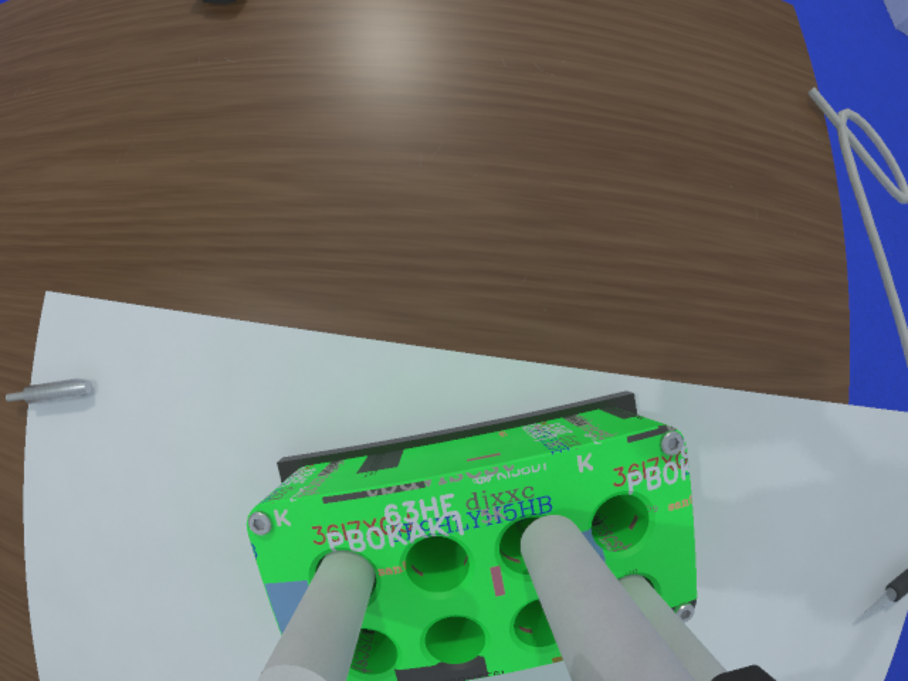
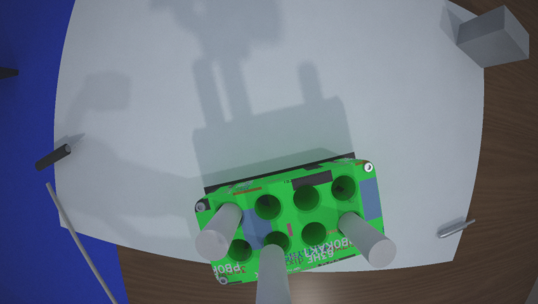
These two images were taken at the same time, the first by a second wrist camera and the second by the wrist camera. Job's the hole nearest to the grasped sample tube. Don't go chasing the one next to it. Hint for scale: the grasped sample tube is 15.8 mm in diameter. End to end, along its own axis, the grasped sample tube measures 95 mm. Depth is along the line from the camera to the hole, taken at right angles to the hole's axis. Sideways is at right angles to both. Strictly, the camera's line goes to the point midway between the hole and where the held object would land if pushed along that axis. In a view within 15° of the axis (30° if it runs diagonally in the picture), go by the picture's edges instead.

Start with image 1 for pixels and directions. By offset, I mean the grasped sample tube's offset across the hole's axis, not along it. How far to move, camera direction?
2.7 mm away from the camera.

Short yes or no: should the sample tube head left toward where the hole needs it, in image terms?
Yes

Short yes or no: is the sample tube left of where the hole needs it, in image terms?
No

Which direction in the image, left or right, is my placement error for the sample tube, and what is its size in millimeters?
Right, 5.0 mm
